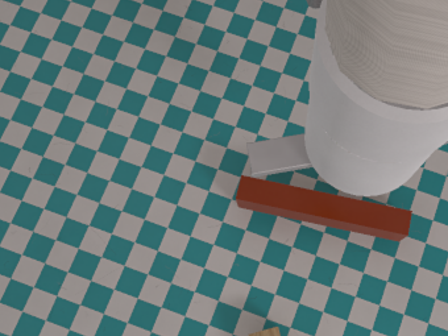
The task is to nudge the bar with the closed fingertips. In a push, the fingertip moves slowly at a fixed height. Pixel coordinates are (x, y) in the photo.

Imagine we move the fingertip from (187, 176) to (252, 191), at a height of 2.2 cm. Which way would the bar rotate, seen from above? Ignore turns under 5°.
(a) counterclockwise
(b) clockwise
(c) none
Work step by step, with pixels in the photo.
In the photo, it goes mostly right.
The center of mass is at (322, 209).
The push's line passes through the center of mass.
Pushing right, through the center of mass, slides it with almost no turn.
Answer: c
